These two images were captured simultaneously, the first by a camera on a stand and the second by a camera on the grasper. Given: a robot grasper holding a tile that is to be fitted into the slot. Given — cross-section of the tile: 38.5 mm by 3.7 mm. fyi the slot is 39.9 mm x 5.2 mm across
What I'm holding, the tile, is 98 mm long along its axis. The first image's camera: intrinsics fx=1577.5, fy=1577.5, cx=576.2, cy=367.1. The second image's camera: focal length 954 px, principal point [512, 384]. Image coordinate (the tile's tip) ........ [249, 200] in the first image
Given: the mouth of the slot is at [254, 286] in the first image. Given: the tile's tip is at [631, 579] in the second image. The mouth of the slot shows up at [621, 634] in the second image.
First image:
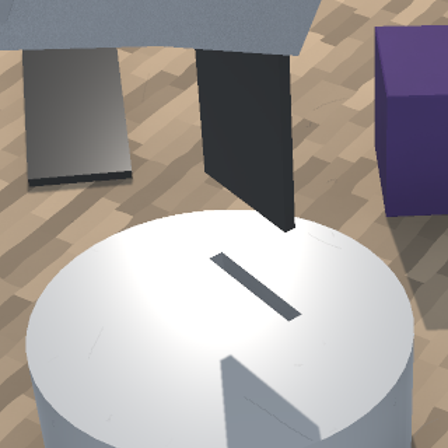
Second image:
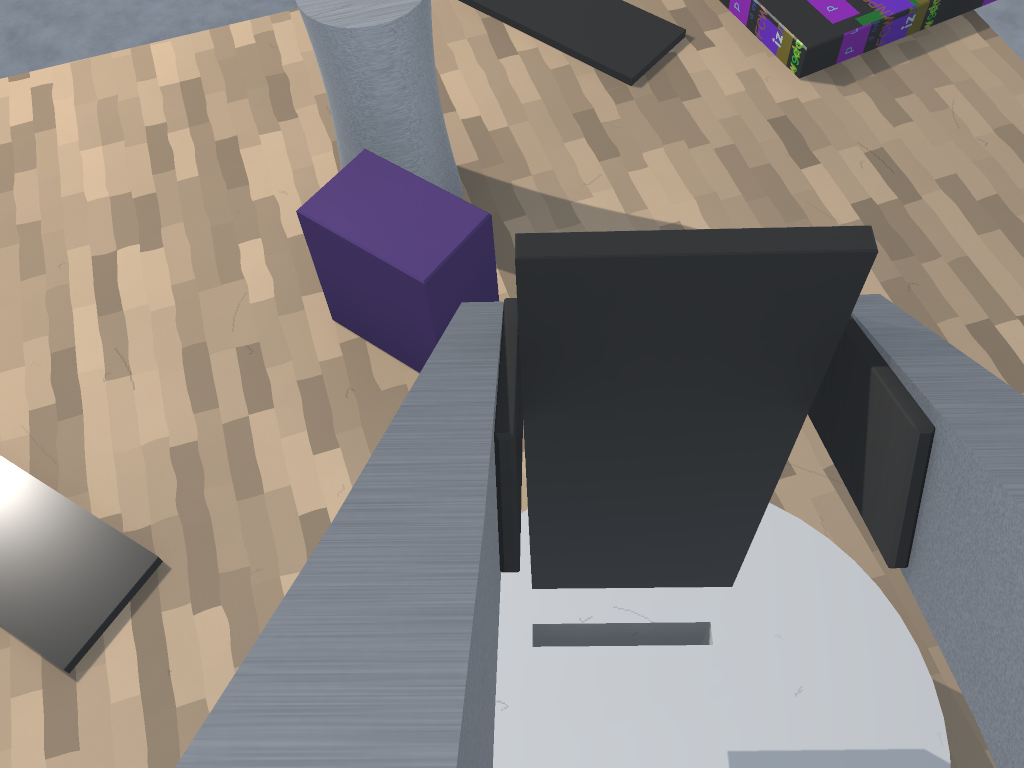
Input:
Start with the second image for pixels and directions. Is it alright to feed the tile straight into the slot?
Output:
Yes. It's lined up and straight, so guide it straight in.
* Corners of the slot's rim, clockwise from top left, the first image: [208, 258], [222, 251], [302, 314], [288, 321]
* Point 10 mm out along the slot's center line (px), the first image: [253, 261]
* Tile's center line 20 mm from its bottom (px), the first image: [246, 145]
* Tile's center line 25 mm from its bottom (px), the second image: [641, 525]
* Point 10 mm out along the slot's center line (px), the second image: [624, 619]
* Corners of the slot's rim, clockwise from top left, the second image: [532, 624], [710, 622], [713, 644], [532, 646]
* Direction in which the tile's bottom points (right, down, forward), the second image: [0.04, 0.54, 0.84]
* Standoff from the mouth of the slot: 34 mm
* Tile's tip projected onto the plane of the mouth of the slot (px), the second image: [621, 634]
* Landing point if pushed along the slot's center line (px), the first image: [254, 285]

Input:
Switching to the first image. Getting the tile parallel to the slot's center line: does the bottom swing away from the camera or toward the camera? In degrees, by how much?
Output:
0.2° toward
